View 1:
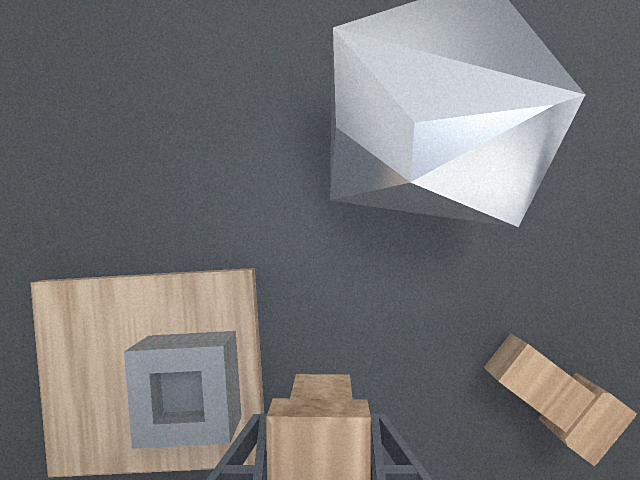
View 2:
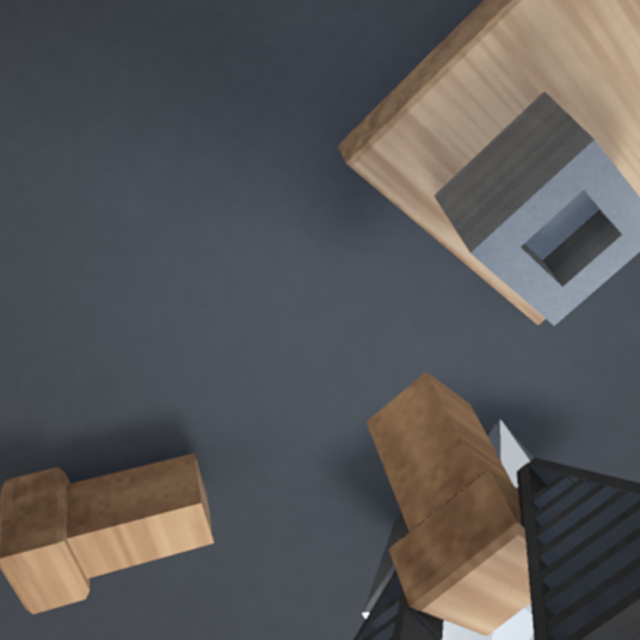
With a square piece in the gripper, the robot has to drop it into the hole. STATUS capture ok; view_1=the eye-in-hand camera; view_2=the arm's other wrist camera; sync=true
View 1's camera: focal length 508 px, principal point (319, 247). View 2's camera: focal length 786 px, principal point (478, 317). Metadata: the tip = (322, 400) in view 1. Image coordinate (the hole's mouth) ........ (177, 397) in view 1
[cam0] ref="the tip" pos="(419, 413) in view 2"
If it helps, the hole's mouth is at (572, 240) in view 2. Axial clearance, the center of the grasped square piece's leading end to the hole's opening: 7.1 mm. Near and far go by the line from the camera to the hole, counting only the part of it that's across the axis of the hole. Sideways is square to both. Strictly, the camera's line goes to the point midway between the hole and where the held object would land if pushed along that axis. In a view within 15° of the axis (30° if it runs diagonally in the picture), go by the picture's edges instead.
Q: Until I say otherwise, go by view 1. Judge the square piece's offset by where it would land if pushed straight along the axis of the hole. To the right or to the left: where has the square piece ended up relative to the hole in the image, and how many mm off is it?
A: To the right, 35 mm
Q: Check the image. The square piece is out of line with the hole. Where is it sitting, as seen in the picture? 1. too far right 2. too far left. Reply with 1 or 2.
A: 1
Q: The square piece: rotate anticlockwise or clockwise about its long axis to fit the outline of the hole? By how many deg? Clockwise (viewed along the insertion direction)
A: Anticlockwise, 3.4°
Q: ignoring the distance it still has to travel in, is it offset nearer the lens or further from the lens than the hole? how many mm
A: nearer the lens, 17 mm
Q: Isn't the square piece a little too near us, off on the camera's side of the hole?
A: Yes
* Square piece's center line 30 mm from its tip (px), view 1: (319, 455)
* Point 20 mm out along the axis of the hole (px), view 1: (151, 428)
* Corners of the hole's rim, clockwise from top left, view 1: (149, 373), (201, 370), (204, 421), (153, 424)
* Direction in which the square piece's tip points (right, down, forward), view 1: [0.03, -0.05, 1.00]
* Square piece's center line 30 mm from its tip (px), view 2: (485, 553)
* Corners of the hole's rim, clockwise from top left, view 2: (520, 247), (583, 189), (622, 234), (562, 287)
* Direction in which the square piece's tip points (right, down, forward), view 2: [-0.37, -0.60, 0.71]
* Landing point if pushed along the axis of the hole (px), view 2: (407, 385)
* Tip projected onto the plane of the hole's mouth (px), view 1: (323, 391)
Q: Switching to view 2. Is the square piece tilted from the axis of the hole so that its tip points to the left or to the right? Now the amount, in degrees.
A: Left, 1.0°
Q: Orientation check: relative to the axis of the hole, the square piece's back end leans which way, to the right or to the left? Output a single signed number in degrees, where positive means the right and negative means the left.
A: 1.0
